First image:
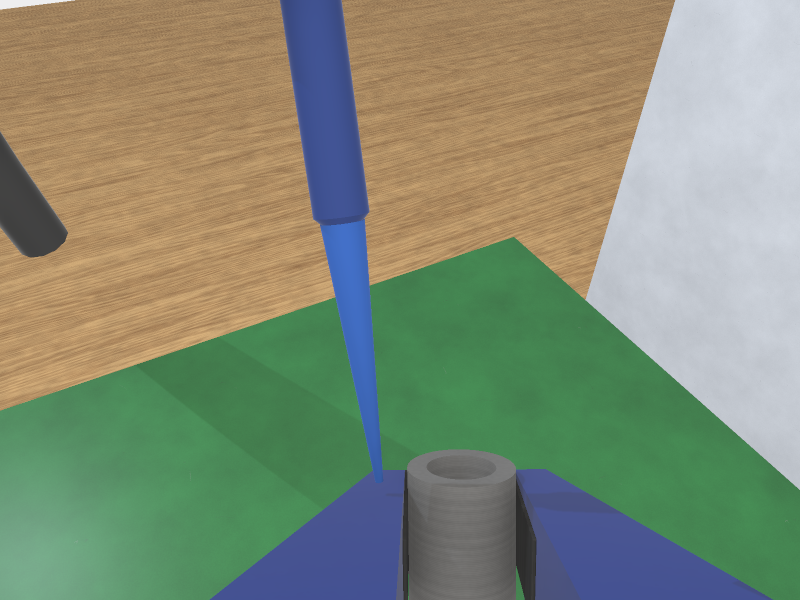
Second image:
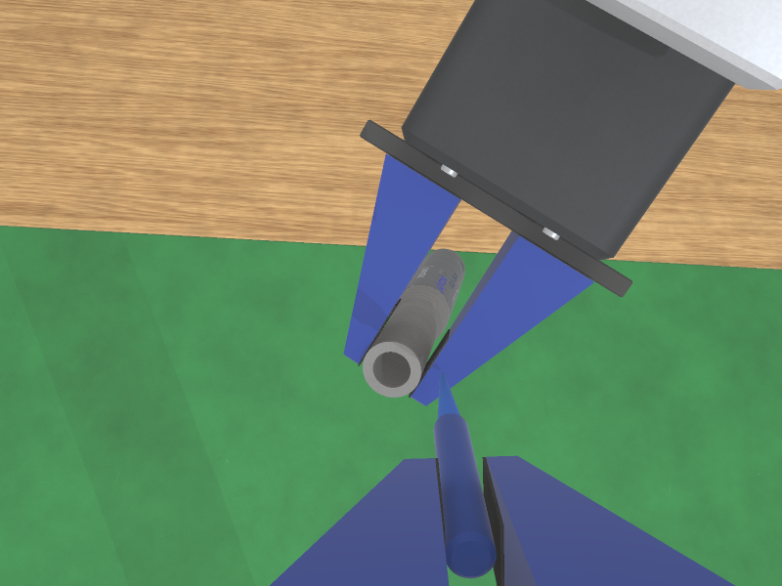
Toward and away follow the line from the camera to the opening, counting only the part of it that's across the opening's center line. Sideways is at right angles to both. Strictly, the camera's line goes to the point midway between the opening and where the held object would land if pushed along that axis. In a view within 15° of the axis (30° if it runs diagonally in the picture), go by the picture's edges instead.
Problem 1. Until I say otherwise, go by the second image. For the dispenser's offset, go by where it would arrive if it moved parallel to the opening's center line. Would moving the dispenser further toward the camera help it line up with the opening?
No
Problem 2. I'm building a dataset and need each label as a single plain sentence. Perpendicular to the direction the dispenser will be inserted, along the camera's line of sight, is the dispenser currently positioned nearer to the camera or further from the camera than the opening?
It is positioned nearer to the camera.
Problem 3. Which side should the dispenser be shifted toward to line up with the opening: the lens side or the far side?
the far side
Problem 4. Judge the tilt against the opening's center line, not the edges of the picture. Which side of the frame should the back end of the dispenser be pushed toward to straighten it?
Left
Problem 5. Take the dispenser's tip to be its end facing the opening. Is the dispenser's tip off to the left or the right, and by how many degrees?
The left, 7°
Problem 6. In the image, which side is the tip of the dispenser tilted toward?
Left
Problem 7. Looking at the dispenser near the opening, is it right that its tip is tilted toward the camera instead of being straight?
No
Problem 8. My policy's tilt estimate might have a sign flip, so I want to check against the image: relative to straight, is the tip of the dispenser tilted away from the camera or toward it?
The tip is tilted away from the camera.
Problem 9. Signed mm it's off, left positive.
-15 mm
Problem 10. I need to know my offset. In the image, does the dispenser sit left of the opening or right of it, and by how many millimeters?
Right of it, 15 mm
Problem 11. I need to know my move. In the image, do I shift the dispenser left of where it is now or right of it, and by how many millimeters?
Left of it, 15 mm
